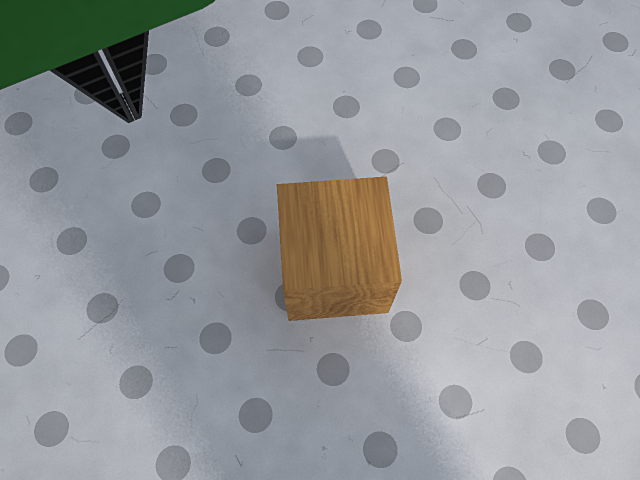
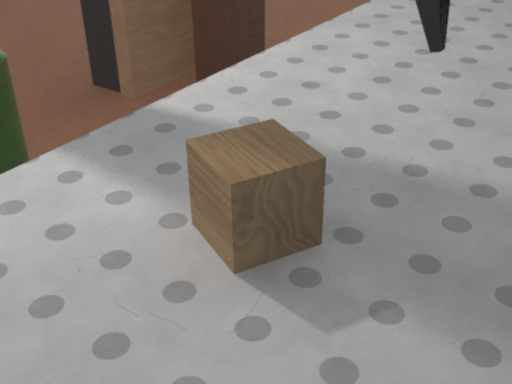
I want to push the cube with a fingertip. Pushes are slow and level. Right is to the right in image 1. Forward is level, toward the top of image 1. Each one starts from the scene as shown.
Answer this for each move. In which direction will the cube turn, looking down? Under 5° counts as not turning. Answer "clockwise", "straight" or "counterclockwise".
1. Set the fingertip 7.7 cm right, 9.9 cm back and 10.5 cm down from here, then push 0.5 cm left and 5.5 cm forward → clockwise
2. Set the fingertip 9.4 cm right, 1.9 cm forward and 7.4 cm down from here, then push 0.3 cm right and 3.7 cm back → straight
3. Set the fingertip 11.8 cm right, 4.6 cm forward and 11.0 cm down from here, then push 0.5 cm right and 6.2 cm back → clockwise
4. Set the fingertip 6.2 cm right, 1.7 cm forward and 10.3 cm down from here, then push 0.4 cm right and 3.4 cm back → counterclockwise
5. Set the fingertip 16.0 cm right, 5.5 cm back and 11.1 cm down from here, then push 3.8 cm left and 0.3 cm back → clockwise
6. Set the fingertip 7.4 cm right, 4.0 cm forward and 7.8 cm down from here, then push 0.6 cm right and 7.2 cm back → counterclockwise
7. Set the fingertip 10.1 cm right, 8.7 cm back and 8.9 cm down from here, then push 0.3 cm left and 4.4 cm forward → straight
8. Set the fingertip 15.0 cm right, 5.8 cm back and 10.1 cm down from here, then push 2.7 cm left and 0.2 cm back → clockwise
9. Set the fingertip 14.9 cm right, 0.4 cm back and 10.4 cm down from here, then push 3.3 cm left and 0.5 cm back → counterclockwise
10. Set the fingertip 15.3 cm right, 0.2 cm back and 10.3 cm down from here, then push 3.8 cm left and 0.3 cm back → counterclockwise
